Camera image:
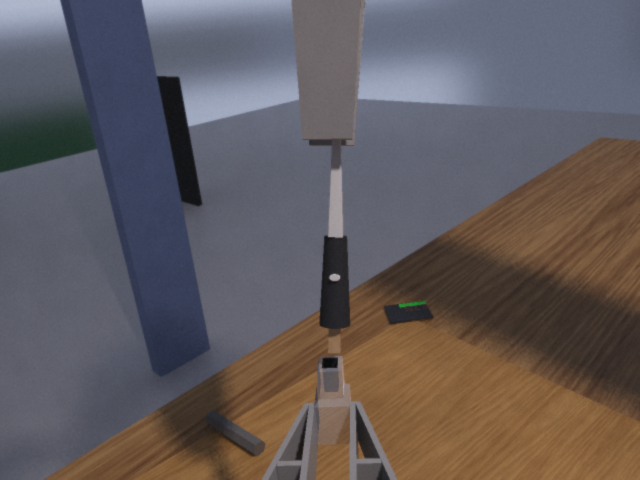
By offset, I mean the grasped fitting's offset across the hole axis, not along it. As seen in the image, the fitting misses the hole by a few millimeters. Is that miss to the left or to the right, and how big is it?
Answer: To the right, 1.5 mm
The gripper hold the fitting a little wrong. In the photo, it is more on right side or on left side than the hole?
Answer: Right side
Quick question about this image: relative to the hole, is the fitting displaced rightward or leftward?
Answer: It's displaced rightward.
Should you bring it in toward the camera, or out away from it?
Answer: Out away from it
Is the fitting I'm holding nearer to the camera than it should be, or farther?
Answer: It's nearer than it should be.
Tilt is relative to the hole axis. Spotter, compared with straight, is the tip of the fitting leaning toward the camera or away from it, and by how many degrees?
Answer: Toward the camera, 10°
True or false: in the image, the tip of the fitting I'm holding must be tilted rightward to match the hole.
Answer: True
